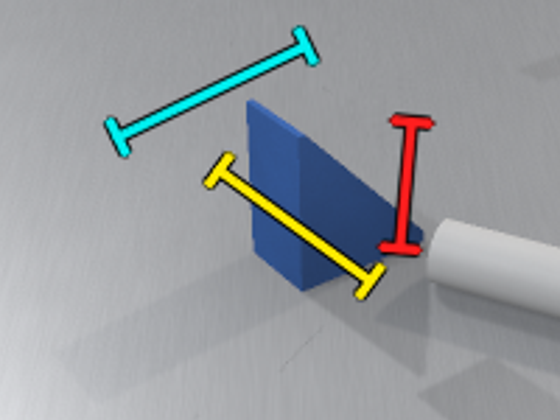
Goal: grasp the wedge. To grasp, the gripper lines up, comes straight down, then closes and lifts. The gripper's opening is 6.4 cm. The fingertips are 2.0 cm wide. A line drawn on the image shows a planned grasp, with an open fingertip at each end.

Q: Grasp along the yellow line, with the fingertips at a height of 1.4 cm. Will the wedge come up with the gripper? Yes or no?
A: Yes
